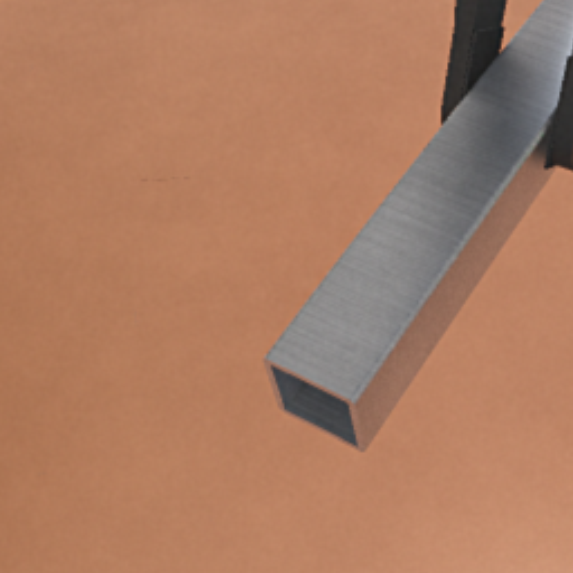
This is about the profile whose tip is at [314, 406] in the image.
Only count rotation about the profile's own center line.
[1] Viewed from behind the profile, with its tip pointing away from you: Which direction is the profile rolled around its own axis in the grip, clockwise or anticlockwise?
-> anticlockwise
